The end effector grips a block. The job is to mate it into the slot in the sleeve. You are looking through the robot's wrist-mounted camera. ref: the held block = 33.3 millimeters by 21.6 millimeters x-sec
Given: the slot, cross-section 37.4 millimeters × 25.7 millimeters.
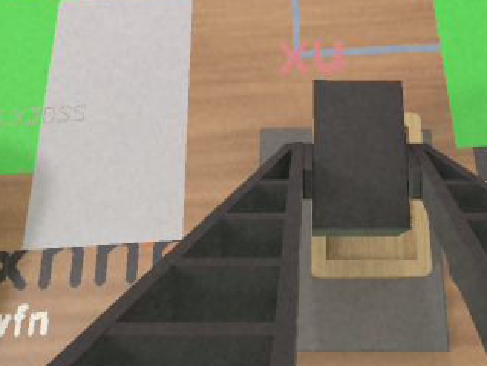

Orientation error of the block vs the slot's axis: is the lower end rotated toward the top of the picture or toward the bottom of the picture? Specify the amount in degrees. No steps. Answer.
0°

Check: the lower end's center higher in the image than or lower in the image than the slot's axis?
higher

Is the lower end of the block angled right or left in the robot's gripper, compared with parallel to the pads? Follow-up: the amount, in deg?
0°

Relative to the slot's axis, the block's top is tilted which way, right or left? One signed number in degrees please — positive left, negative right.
0

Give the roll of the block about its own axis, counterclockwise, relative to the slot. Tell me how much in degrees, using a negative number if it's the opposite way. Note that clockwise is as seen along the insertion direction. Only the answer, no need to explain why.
0
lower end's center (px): (353, 168)
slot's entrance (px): (369, 189)
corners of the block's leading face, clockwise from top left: (312, 105), (390, 105), (397, 236), (312, 236)
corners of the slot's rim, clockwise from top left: (325, 125), (408, 125), (417, 260), (326, 260)

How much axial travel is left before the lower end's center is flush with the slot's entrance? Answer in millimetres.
Hard to tell when looking along the axis: probably 16 to 37 mm. A side view would settle it.
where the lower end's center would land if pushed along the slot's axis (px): (348, 179)
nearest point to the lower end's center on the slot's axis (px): (376, 178)
